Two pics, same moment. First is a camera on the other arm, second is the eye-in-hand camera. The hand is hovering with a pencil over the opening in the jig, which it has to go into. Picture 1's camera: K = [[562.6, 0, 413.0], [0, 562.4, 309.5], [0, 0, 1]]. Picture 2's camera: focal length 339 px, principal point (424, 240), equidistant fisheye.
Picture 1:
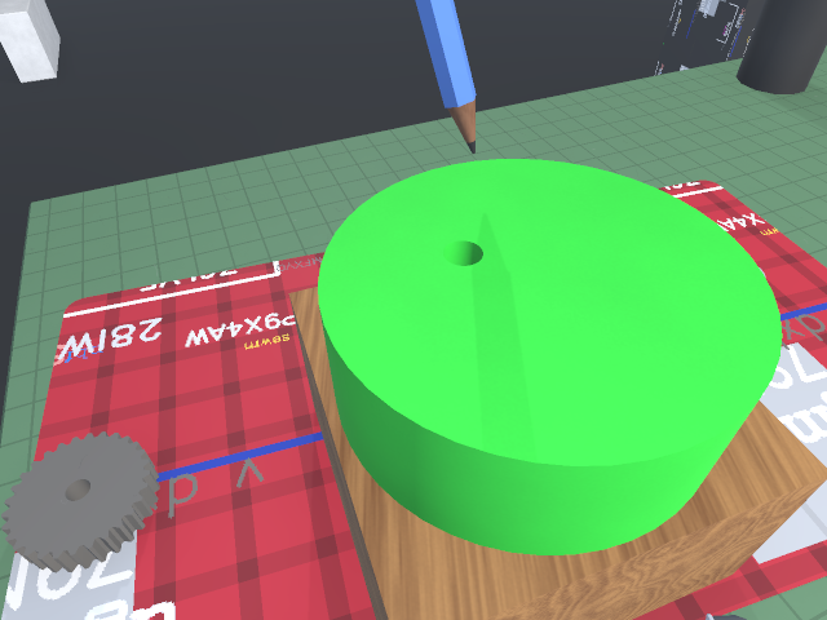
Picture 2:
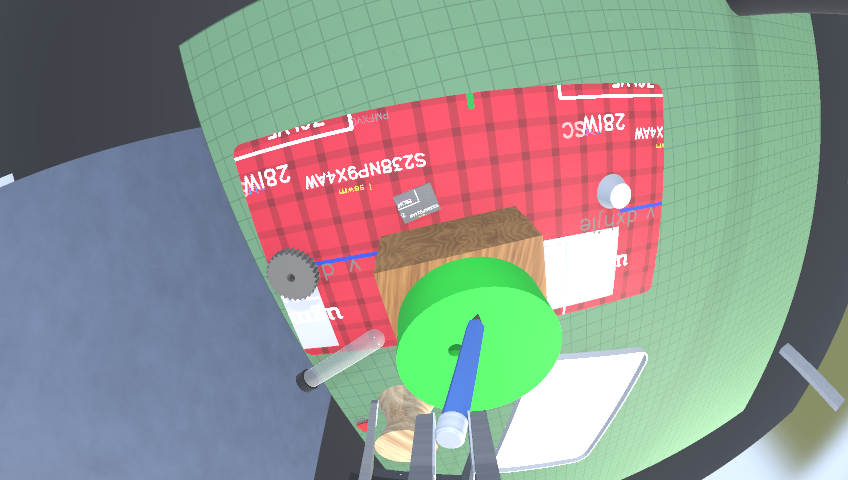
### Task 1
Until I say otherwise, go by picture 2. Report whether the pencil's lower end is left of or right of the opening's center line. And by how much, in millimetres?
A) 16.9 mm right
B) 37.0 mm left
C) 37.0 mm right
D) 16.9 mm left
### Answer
A

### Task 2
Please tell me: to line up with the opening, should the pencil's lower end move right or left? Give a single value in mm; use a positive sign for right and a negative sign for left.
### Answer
-16.9

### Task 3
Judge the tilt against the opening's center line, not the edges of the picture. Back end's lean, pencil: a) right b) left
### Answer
b

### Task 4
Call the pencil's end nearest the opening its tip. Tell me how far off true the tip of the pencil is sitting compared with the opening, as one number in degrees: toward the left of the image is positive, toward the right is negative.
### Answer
-12.5°

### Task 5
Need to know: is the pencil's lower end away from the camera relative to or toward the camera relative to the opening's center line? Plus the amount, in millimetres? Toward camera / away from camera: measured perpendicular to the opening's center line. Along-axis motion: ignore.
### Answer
30.3 mm toward

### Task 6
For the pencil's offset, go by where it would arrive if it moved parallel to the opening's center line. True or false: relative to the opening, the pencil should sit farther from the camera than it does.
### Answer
True

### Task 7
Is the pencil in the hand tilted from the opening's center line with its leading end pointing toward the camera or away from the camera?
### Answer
away

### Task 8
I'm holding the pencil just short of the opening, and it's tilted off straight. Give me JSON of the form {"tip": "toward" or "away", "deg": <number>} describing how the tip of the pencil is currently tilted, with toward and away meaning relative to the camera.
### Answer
{"tip": "away", "deg": 14.4}
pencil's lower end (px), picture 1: (473, 153)
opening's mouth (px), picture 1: (463, 253)
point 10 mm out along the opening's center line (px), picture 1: (465, 220)
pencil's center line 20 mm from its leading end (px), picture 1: (456, 84)
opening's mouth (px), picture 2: (456, 350)
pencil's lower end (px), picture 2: (477, 314)
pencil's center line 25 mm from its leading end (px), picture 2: (473, 335)
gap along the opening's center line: 9.4 mm
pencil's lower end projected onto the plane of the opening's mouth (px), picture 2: (474, 305)
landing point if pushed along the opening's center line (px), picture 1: (471, 181)
